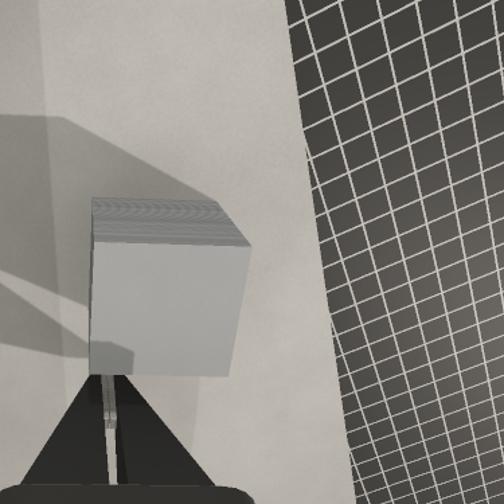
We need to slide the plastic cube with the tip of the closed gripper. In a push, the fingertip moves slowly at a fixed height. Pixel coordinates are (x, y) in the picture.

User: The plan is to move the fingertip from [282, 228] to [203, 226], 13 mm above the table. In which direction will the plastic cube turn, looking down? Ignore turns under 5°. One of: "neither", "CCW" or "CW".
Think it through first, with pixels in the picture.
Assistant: In the picture, it goes mostly left.
The center of mass is at [156, 282]. Projected to the push's height, it's at [154, 273].
The push's line passes above the center of mass.
Pushing left, above the center of mass, turns it counterclockwise.
Answer: CCW
